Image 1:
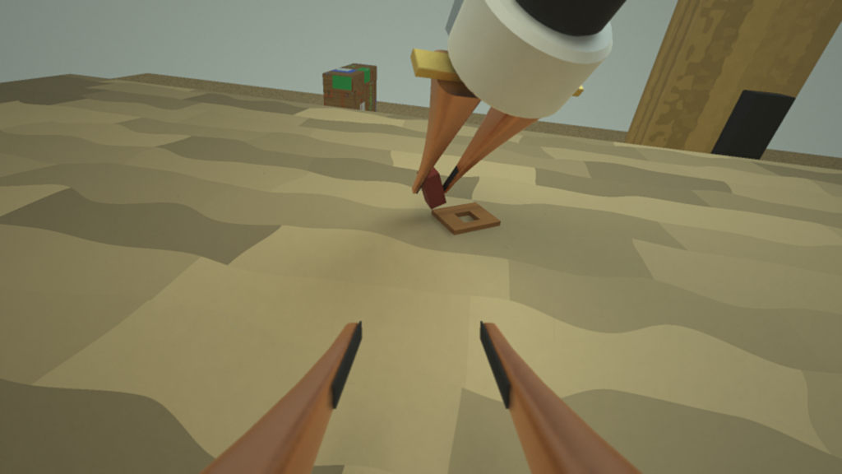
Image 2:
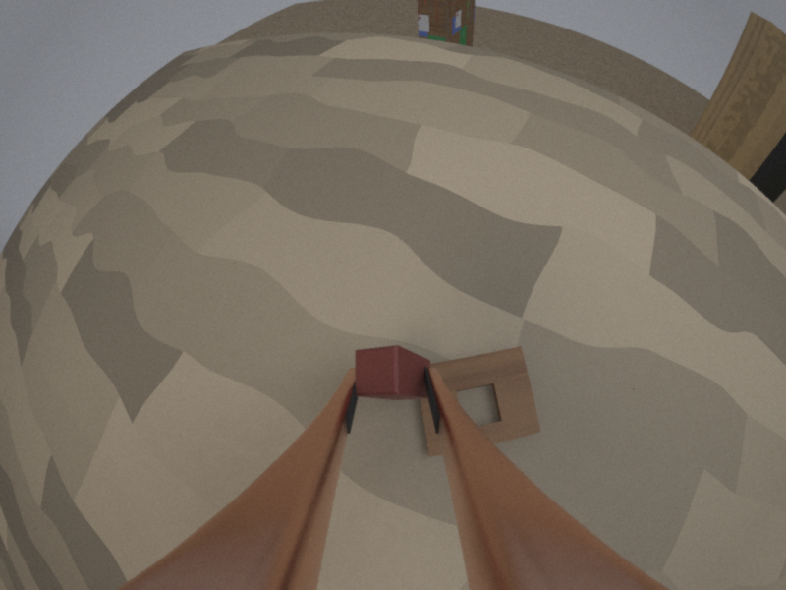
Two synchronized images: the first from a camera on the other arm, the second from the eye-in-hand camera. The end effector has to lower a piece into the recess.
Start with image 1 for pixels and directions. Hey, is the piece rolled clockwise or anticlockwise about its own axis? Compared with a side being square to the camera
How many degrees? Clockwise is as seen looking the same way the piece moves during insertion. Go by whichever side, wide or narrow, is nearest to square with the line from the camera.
Can't tell exactly from this view: somewhere between 6° clockwise and 22° anticlockwise. A closer look or another angle would help.

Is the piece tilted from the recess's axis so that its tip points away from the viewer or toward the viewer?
Away

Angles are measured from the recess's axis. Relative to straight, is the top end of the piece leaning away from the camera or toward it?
It leans 13 degrees toward the camera.

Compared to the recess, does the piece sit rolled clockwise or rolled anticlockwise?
Clockwise

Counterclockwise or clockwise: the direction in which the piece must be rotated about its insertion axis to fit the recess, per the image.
counterclockwise

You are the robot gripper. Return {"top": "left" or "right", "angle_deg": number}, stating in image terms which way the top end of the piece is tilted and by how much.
{"top": "left", "angle_deg": 17}

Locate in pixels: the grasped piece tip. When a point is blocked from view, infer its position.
(435, 202)

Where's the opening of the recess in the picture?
(467, 216)

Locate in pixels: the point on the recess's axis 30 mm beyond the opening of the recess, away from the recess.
(472, 185)

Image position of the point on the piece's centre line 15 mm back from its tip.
(432, 188)

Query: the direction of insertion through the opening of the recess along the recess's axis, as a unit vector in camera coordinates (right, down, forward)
[-0.08, 0.85, 0.52]

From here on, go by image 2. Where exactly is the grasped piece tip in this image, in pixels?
(413, 380)

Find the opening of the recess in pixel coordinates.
(479, 406)

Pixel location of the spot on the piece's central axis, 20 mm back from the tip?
(391, 375)

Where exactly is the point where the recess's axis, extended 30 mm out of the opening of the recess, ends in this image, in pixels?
(496, 397)

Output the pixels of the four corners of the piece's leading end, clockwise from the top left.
(398, 365), (428, 362), (430, 396), (398, 398)

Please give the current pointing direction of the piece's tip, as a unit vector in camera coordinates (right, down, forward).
[0.43, 0.33, 0.84]

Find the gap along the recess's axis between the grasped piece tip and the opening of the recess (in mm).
11

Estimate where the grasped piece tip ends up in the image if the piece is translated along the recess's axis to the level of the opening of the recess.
(414, 385)

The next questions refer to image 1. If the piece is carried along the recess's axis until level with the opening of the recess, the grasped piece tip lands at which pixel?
(434, 213)

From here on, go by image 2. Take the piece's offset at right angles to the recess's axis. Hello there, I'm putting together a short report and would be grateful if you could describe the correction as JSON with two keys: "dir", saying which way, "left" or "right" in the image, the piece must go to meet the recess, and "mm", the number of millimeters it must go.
{"dir": "right", "mm": 27}

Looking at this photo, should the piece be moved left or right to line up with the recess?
It should be moved right.
